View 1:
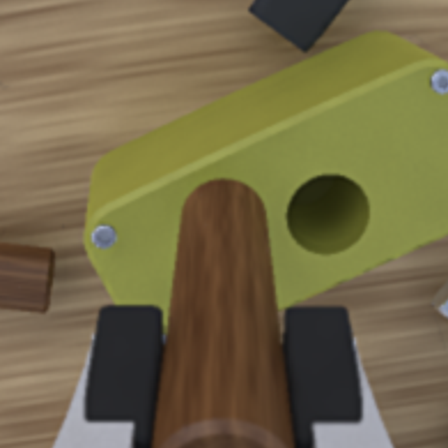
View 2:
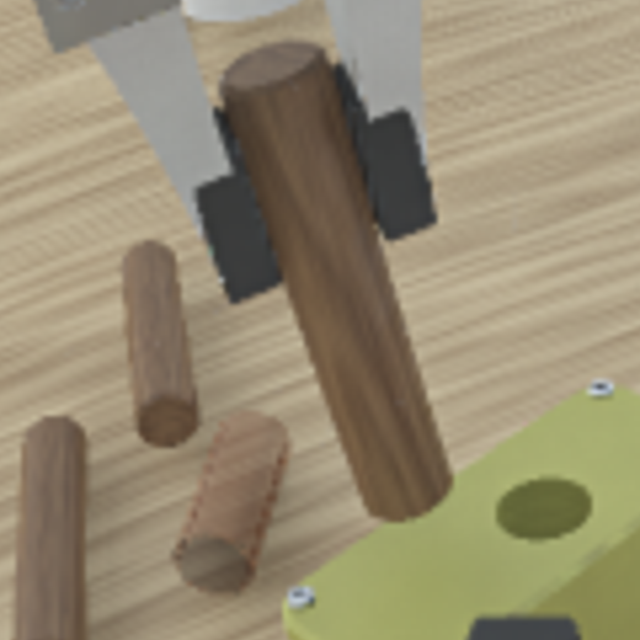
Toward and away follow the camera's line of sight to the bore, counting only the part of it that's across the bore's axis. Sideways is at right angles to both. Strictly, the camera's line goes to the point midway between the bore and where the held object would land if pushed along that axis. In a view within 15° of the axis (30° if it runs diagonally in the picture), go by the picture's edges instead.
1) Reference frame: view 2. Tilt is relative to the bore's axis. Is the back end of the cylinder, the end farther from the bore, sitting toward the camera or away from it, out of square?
Toward the camera
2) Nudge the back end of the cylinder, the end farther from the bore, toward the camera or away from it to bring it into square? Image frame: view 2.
Away from it
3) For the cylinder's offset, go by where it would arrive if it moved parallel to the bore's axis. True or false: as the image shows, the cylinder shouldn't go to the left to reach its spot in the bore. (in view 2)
True
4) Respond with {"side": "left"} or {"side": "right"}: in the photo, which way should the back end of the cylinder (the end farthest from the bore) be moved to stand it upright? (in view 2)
{"side": "right"}
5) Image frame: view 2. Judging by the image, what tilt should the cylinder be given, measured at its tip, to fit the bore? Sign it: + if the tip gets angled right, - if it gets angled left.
-5°
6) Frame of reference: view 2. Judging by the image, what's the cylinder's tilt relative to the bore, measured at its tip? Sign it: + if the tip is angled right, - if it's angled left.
5°
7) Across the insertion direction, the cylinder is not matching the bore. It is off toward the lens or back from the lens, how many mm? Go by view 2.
Toward the lens, 1.1 mm.
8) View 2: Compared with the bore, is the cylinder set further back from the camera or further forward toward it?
Further forward
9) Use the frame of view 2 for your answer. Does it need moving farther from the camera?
Yes.
